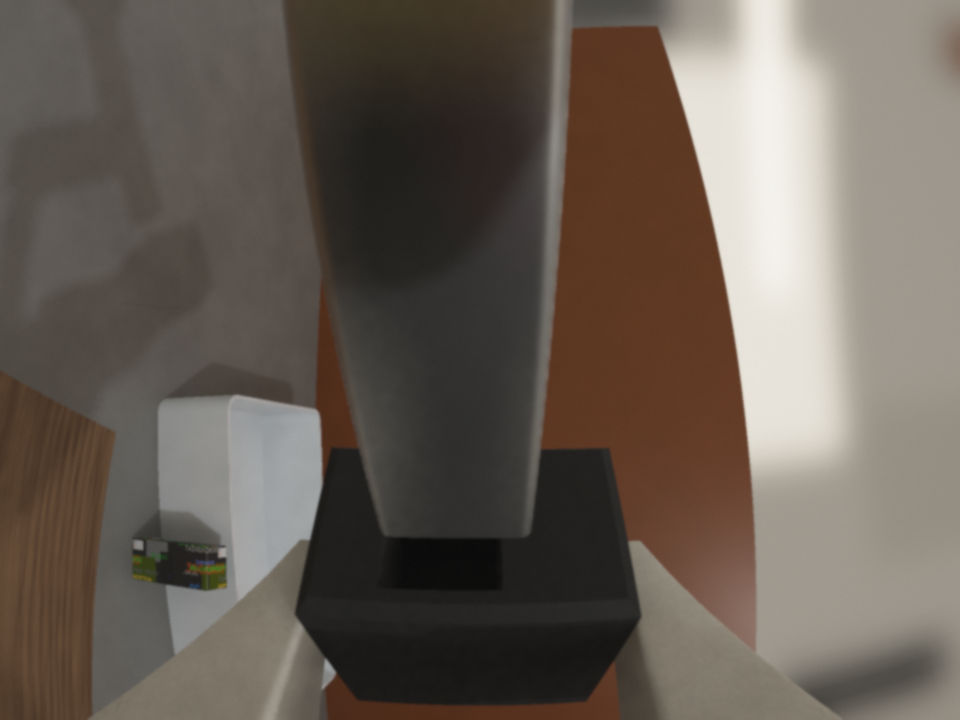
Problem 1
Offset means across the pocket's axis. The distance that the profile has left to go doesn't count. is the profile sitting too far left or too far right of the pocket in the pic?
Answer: too far right
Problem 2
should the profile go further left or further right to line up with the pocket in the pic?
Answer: further left
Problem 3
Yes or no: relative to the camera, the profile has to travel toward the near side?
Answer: No
